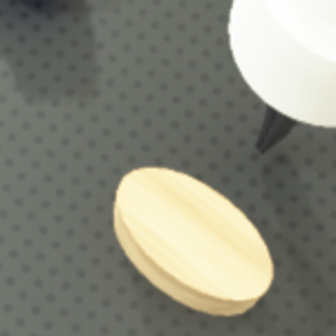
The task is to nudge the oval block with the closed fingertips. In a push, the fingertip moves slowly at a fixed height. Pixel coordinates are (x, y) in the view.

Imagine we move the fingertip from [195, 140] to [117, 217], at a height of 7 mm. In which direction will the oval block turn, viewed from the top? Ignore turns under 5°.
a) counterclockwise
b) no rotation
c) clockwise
a
